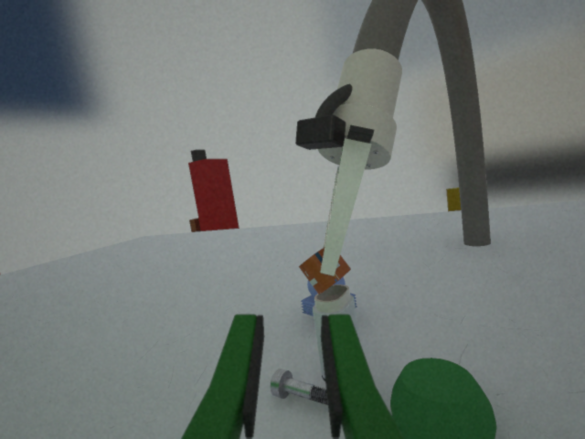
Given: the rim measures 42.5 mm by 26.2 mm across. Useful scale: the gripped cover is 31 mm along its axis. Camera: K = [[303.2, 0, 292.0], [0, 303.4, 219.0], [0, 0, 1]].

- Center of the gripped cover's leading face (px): (335, 281)
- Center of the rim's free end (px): (332, 292)
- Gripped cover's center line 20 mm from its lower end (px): (322, 264)
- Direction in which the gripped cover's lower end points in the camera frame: [0.59, 0.79, -0.19]
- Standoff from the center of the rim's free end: 11 mm
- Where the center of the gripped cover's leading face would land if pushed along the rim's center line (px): (337, 292)

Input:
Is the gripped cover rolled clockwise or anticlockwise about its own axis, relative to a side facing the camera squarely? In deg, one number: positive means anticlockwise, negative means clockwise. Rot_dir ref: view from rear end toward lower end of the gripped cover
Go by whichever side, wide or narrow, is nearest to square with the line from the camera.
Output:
-27.1

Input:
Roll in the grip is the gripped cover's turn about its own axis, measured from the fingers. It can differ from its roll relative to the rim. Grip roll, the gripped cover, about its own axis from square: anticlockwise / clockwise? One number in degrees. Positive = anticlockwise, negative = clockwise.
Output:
-31.3

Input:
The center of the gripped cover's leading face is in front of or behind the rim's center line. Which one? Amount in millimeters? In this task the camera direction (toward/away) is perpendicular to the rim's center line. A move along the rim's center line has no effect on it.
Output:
Can't tell exactly from this view: probably between 11 mm in front and 0 mm. I'd look again from closer, or from another side.

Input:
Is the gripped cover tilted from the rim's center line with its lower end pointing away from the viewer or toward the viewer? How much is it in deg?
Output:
Toward, 16.9 degrees

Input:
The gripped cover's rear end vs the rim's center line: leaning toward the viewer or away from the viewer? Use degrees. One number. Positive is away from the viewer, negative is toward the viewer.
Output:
16.9

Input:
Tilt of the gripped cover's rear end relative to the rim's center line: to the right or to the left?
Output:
Left

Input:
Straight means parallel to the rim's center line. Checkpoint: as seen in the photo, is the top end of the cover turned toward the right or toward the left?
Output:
left
